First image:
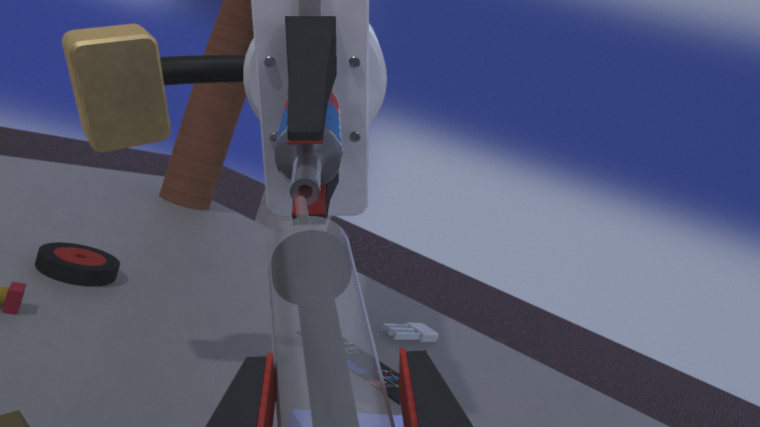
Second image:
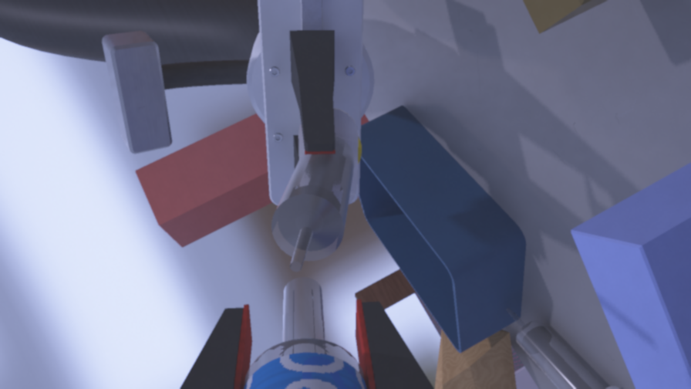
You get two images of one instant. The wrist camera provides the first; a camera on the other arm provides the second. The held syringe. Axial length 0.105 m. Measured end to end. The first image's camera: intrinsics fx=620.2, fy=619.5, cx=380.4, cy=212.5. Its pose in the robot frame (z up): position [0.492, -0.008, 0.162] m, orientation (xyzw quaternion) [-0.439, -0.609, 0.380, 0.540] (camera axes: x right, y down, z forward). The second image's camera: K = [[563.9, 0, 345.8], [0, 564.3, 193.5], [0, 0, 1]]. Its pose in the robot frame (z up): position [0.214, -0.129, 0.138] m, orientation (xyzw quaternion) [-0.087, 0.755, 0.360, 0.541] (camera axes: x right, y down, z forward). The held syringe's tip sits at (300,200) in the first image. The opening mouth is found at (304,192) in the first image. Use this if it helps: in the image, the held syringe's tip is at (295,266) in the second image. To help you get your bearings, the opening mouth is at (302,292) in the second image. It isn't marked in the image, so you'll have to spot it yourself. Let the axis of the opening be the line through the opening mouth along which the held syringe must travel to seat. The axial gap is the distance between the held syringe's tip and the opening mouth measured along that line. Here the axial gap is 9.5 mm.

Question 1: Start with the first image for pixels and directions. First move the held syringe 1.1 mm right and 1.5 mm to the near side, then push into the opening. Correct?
Not yet. That move goes the wrong way. Swing the held syringe's rear end 8° left and 7° to the near side, pivoting on its leading end. Move the held syringe 1.1 mm right and 1.5 mm to the far side. Then push it straight in.
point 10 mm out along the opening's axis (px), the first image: (303,206)
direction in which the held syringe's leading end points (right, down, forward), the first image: [-0.19, -0.56, 0.81]
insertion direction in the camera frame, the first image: [-0.07, -0.44, 0.89]
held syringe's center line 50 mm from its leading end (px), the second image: (317,195)
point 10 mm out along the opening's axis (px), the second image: (302,268)
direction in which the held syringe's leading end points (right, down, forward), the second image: [-0.06, 0.35, -0.93]
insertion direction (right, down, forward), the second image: [0.08, 0.47, -0.88]
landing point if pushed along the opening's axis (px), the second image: (296,289)
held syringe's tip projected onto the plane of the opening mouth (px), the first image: (301,187)

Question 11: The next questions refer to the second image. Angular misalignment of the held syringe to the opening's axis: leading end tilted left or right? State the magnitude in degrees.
left, 8°

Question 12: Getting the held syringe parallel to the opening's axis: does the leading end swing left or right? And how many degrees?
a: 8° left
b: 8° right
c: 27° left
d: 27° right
b
